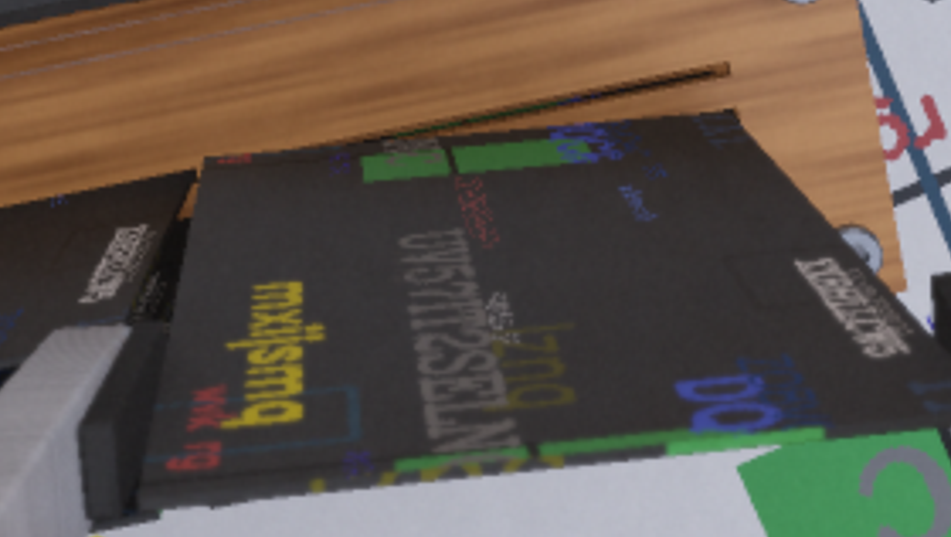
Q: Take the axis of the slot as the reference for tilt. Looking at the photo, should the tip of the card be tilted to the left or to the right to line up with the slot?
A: To the right.
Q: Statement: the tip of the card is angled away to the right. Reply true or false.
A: false
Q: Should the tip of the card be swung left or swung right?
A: It should be swung right.
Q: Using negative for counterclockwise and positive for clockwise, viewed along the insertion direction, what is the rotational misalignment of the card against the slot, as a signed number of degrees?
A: +7.4°
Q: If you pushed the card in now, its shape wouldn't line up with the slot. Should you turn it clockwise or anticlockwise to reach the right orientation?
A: Turn it anticlockwise.
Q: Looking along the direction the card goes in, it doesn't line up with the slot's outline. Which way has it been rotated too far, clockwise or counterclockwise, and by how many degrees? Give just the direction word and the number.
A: clockwise 7.4
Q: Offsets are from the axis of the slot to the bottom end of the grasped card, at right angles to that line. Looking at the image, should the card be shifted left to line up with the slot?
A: No
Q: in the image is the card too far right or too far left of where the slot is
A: too far left
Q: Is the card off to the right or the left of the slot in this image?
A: The left
